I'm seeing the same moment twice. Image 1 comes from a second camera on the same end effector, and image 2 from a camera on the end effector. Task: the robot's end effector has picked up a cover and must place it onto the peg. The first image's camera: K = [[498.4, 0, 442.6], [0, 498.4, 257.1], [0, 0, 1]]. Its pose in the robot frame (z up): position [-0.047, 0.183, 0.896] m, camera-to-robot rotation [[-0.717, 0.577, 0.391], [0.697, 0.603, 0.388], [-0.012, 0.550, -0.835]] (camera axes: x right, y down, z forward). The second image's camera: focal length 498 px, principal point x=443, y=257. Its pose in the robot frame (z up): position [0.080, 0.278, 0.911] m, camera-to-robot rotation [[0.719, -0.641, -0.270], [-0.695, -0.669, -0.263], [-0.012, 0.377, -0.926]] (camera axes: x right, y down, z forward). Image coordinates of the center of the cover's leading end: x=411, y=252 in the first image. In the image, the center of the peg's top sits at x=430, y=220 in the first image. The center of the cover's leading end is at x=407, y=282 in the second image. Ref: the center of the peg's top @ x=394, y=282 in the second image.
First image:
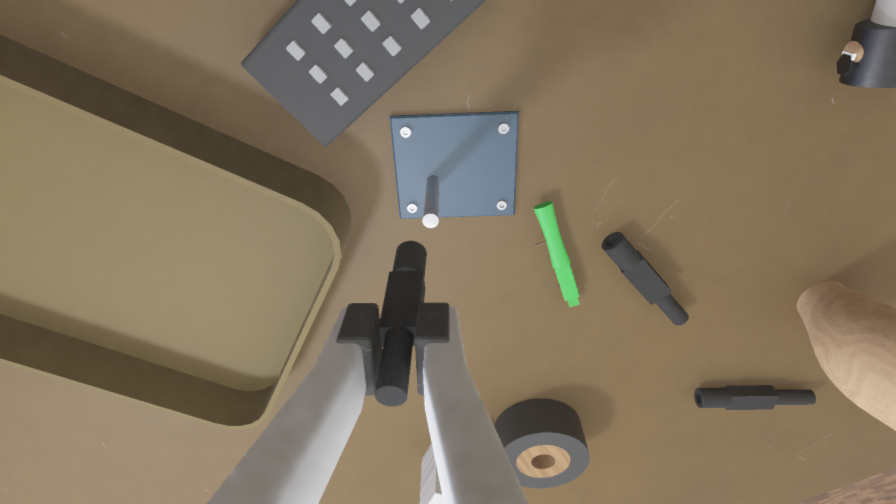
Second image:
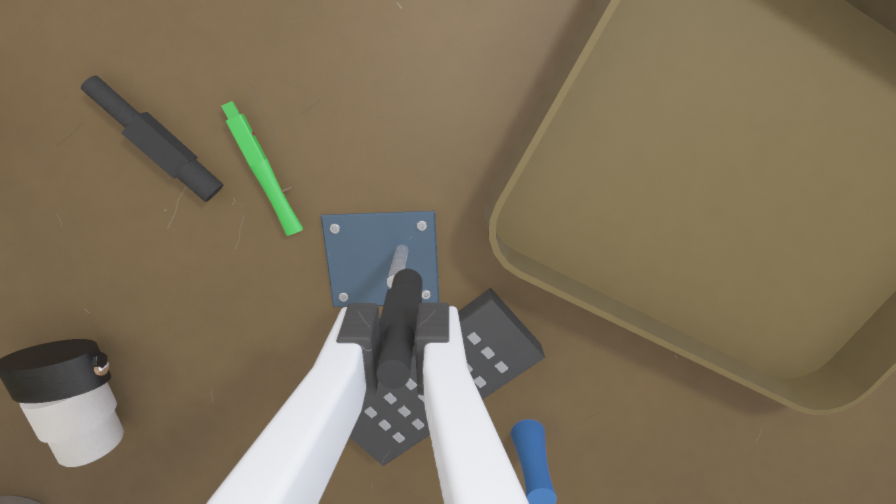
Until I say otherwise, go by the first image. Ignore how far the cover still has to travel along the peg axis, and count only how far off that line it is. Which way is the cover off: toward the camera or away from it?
Away from the camera, 5.9 mm.
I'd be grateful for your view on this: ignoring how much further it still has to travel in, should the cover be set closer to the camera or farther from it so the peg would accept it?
closer
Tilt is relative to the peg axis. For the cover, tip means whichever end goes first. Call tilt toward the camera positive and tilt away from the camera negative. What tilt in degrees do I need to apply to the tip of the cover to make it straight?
-4°
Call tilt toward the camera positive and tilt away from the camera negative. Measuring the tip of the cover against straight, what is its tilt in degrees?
+4°
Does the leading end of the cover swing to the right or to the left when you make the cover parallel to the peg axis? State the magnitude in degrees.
Left, 1°
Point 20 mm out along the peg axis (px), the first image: x=428, y=253
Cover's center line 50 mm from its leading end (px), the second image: x=395, y=360
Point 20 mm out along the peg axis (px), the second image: x=387, y=308
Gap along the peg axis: 11.4 mm
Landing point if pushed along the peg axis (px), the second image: x=410, y=268
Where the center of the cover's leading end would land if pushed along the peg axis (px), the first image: x=413, y=234
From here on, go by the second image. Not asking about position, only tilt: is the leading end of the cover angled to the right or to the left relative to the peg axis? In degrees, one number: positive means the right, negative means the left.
0
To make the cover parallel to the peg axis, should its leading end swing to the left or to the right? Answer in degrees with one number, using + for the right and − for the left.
0
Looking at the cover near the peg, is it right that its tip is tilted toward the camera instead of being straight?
No
